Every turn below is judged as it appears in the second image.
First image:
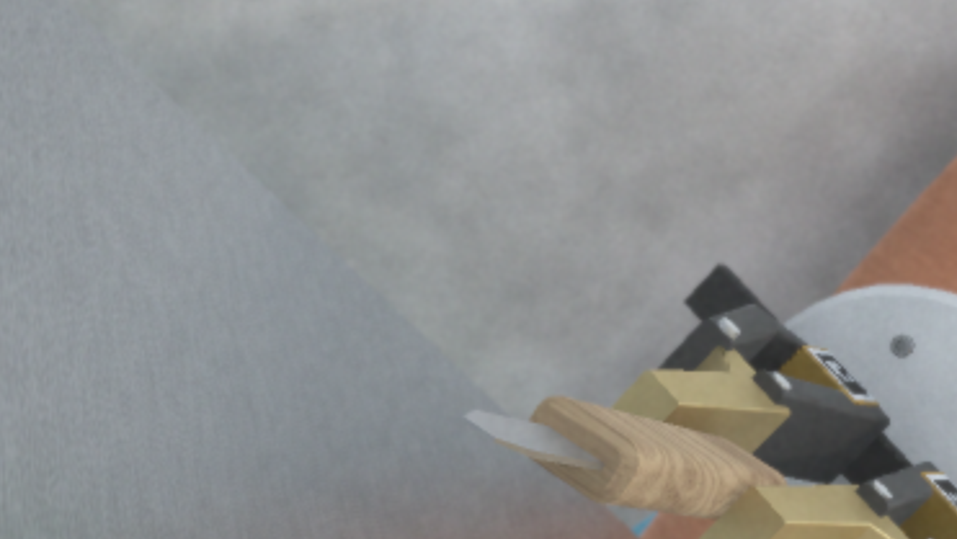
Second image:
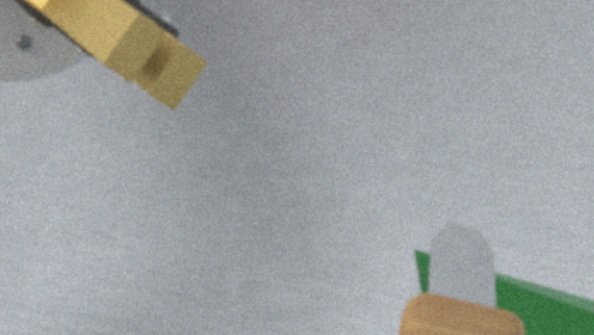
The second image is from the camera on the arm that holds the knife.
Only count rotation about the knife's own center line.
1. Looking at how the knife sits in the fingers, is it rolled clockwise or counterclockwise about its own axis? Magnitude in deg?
clockwise, 15 degrees
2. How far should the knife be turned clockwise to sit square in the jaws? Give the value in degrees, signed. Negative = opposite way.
-15
